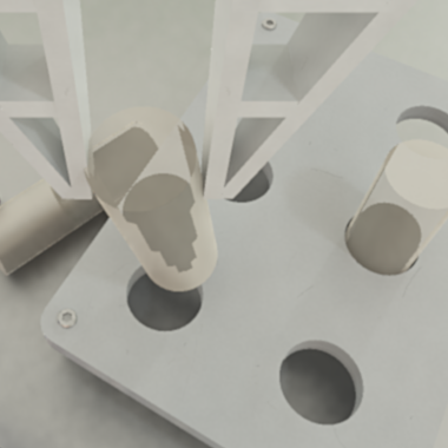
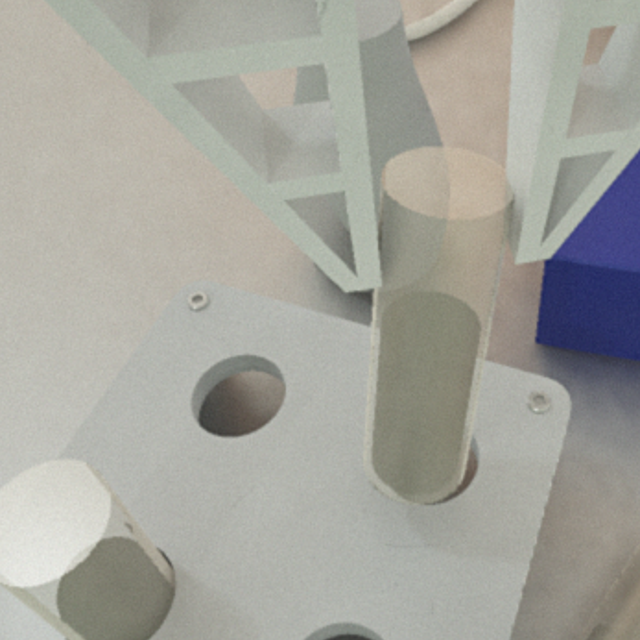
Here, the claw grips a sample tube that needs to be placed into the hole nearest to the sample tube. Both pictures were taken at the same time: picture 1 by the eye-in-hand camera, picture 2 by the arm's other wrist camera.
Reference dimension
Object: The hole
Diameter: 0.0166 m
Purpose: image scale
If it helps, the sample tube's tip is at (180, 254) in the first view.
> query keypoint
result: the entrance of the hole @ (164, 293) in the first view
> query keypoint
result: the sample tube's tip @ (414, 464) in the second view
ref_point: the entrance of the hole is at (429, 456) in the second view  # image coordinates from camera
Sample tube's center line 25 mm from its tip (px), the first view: (164, 217)
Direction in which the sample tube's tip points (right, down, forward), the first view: [0.15, 0.39, 0.91]
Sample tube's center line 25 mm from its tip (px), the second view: (428, 346)
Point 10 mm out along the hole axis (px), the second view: (427, 426)
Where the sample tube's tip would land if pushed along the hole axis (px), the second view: (416, 488)
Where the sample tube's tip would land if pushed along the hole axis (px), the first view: (178, 271)
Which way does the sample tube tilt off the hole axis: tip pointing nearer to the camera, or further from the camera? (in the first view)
Further
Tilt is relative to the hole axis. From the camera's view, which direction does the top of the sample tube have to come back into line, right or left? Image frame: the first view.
Right
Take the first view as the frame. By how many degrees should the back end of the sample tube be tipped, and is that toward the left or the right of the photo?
8°, toward the right.
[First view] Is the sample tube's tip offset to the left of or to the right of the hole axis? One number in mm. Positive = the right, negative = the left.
2.6
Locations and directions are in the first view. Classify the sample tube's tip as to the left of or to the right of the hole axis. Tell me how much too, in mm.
2.6 mm right
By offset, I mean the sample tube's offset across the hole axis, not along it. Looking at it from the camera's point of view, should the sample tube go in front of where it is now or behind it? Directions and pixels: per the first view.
front
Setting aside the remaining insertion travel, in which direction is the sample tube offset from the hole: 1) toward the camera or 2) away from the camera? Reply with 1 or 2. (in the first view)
2
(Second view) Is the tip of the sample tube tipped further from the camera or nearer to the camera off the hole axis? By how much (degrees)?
12° nearer
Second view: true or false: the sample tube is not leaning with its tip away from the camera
true
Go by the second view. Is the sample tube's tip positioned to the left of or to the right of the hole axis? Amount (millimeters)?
2.5 mm left
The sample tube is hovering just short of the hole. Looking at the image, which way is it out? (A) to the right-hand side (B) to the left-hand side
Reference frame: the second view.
B
